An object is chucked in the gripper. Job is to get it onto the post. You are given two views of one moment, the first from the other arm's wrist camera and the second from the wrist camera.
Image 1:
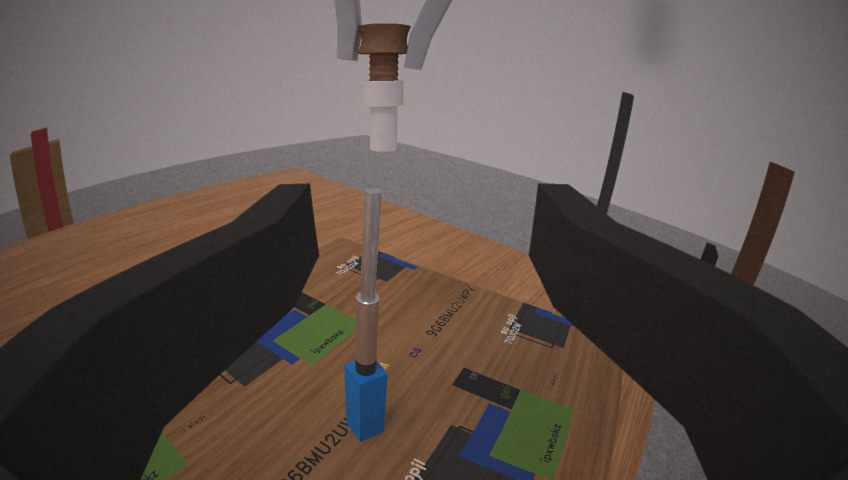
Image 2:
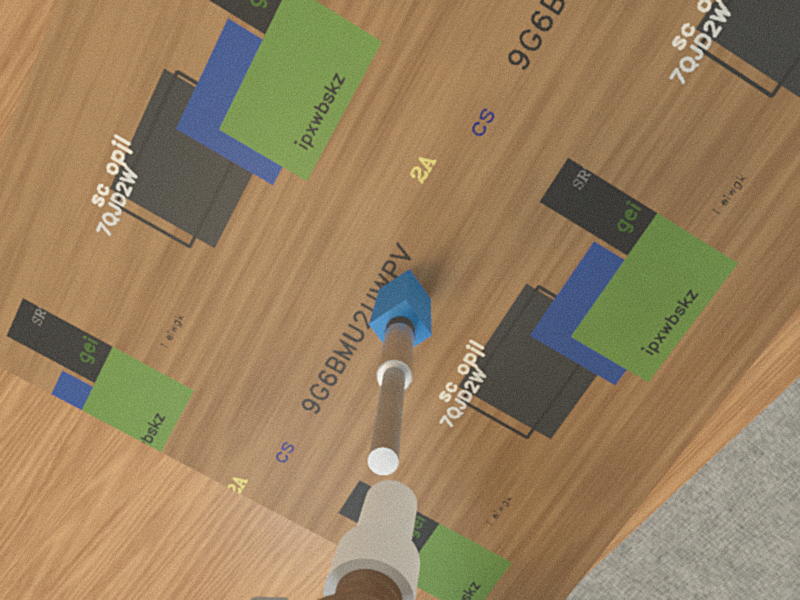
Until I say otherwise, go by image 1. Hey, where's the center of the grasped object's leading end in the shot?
[383, 149]

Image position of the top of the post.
[373, 190]

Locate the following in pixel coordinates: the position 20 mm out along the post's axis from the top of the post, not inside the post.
[376, 152]

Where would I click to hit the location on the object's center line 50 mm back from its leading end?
[384, 46]

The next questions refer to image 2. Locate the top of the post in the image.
[383, 461]

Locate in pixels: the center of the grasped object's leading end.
[391, 502]

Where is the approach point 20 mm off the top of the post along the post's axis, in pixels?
[378, 501]

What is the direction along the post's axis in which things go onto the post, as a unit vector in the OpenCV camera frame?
[0.04, -0.26, 0.96]

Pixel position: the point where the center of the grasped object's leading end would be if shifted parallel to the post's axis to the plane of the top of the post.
[395, 459]

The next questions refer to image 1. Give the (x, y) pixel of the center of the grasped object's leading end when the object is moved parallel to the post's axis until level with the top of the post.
[380, 191]

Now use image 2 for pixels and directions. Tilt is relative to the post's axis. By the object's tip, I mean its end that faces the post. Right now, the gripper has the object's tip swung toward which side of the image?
Right

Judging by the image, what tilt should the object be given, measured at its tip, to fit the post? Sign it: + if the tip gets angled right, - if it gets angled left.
-4.8°

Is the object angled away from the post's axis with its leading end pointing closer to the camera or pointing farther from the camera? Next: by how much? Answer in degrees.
closer, 1.1 degrees

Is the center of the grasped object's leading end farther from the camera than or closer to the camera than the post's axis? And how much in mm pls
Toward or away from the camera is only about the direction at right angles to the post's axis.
closer, 1.0 mm

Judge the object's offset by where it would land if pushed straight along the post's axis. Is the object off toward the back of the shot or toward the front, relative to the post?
Toward the front
